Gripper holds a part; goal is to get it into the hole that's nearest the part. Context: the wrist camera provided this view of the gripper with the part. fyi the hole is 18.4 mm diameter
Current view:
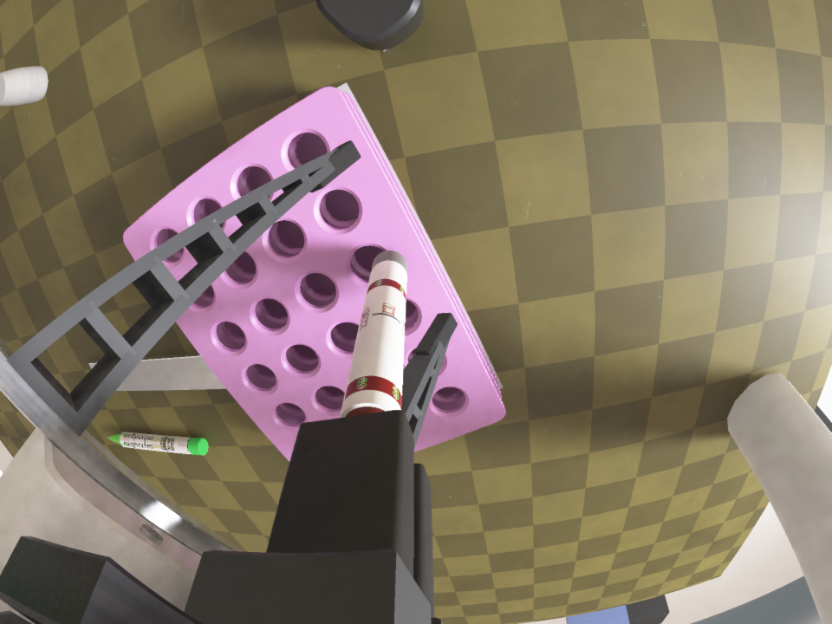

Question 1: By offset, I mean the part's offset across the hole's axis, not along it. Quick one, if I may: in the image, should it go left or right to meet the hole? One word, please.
left

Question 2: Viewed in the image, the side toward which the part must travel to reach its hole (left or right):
Left

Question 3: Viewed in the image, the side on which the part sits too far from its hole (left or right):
Right

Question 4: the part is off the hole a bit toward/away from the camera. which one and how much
toward, 2.7 mm

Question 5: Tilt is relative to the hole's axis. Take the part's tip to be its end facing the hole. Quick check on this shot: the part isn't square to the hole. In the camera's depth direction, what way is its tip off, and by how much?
Toward the camera, 3.8°
